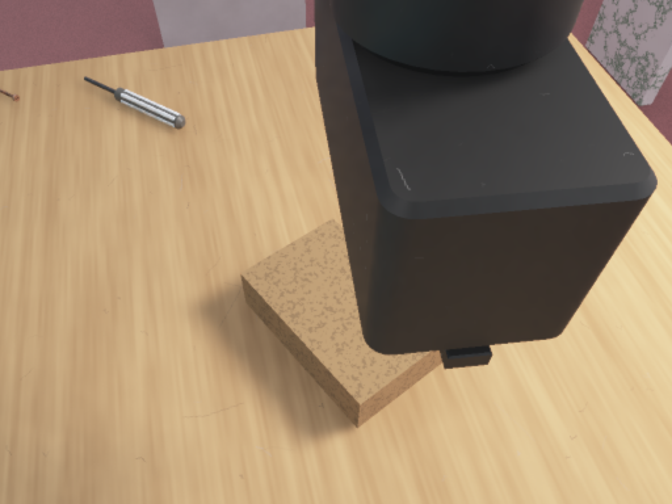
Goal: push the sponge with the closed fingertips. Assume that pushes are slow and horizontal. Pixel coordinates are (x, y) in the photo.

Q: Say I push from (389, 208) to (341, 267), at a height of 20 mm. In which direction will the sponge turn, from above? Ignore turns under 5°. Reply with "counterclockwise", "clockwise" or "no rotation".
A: counterclockwise
